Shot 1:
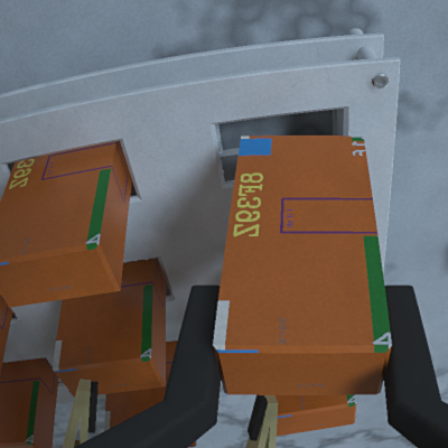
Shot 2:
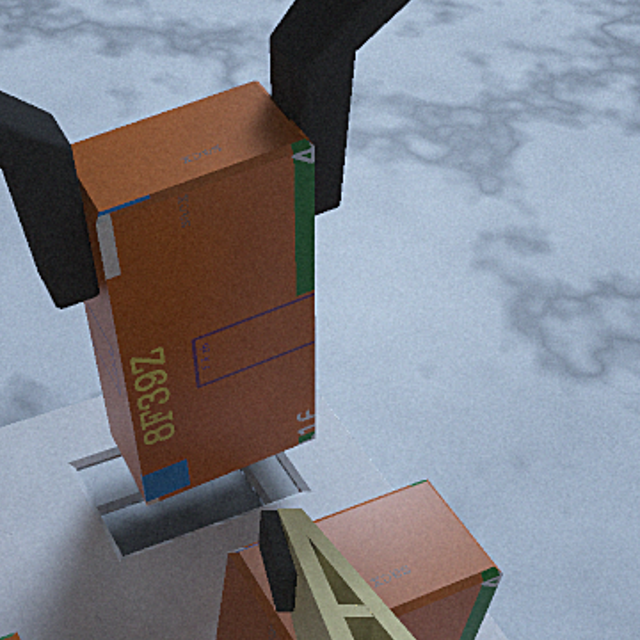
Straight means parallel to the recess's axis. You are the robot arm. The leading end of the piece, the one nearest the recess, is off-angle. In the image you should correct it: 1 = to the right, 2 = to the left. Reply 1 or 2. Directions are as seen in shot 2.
2

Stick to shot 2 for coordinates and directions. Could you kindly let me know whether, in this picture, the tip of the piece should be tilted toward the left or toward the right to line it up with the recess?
The tip should be tilted toward the left.

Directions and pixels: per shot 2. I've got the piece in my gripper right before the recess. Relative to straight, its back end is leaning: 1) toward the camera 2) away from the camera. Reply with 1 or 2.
1

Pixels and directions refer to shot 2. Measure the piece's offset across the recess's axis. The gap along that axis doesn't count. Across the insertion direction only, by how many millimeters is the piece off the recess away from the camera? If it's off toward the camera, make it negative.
+2.9 mm

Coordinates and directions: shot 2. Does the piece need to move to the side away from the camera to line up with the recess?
No

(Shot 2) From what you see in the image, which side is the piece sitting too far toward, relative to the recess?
The right

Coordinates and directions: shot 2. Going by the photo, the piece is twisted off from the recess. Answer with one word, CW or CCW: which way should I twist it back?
CCW
